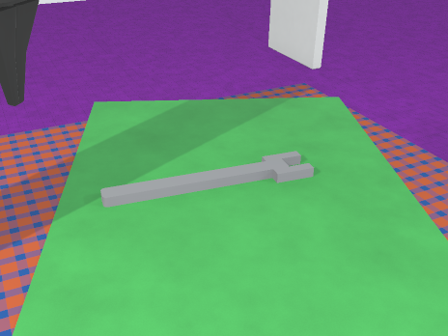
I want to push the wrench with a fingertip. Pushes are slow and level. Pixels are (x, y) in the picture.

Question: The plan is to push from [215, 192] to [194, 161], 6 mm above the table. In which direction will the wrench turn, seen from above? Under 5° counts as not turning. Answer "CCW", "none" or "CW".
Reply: CW
